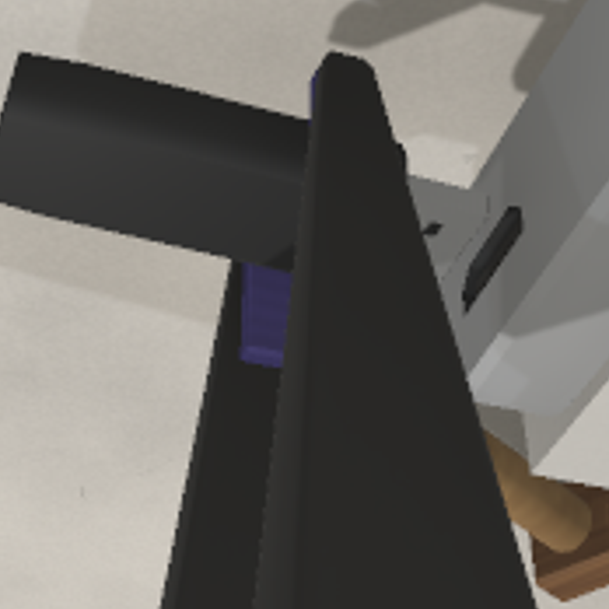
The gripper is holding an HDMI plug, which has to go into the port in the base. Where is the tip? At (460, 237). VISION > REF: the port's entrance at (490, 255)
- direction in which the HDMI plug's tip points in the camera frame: [0.95, 0.25, 0.20]
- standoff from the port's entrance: 0.003 m
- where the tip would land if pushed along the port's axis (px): (489, 243)

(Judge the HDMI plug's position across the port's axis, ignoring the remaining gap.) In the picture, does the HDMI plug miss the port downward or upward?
It misses upward in the picture.

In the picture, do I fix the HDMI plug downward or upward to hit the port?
Fix it downward in the picture.

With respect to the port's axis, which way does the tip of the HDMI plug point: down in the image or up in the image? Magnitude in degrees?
1° down

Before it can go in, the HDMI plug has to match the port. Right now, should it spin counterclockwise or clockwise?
counterclockwise
